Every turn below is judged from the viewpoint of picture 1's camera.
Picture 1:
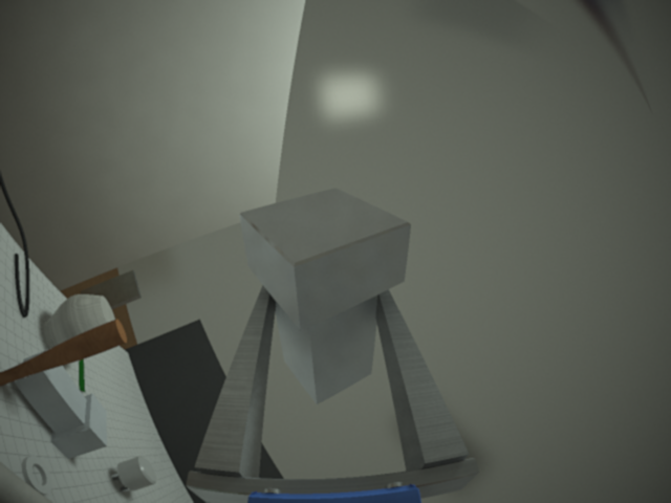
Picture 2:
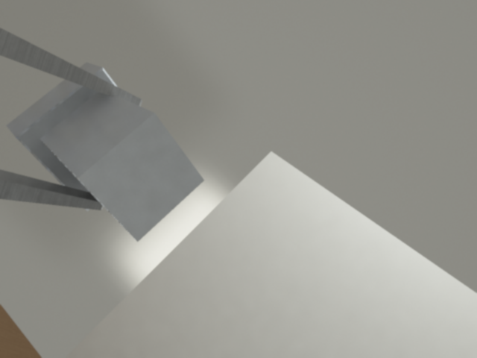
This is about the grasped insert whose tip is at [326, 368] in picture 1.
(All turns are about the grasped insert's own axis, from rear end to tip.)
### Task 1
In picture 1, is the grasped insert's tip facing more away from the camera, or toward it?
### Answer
away

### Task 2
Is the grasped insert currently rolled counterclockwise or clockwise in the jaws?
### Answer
counterclockwise
